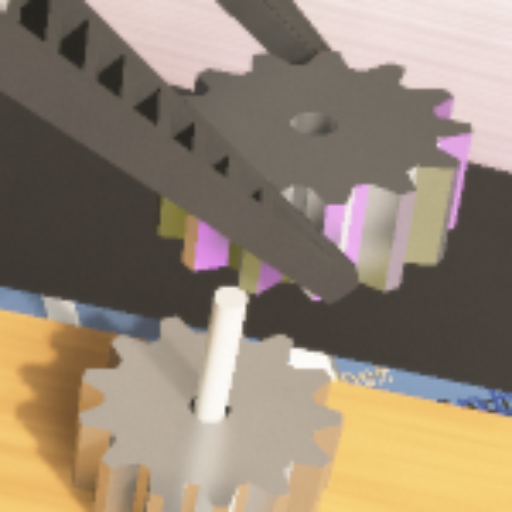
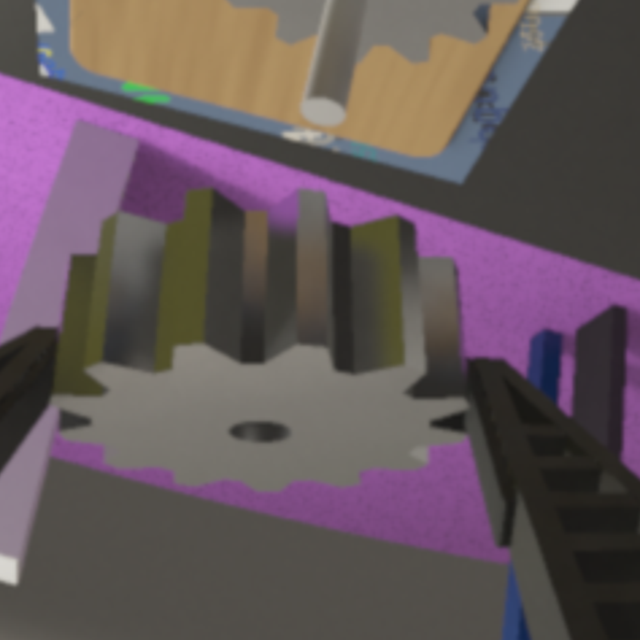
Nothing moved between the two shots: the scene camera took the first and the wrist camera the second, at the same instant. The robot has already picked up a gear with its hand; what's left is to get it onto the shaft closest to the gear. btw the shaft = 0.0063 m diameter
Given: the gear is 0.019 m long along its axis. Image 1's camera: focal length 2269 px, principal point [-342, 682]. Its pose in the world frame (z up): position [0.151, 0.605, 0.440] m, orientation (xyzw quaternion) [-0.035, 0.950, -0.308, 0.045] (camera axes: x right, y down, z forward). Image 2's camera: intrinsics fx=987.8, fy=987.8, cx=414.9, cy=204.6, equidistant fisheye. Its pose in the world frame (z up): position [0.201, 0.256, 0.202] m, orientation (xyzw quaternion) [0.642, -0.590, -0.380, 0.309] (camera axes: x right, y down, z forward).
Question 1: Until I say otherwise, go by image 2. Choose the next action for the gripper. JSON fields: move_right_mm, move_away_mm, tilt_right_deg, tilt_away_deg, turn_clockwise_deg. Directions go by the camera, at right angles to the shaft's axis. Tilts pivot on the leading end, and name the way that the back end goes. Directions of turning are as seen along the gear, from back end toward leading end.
{"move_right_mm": 2.6, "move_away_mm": -9.9, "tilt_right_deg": -10, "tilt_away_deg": 4, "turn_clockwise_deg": 0}
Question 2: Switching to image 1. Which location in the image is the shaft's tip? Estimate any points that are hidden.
[230, 297]
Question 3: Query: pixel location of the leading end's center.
[301, 218]
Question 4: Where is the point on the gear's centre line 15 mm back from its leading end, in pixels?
[311, 145]
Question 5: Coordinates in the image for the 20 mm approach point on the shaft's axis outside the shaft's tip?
[245, 220]
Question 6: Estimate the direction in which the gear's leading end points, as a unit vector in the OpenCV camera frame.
[0.07, 0.72, 0.69]
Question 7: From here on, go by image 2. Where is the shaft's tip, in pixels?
[322, 112]
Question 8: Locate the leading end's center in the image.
[262, 296]
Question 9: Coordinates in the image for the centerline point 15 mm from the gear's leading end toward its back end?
[260, 399]
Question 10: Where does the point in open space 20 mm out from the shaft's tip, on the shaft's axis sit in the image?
[295, 235]
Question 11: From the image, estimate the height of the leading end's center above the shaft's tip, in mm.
24.9 mm
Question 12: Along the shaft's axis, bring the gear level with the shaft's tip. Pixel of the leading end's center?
[296, 146]
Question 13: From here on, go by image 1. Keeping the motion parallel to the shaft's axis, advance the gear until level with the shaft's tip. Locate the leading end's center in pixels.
[280, 315]
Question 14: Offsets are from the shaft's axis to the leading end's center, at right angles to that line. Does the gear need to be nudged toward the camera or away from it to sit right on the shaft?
Away from it
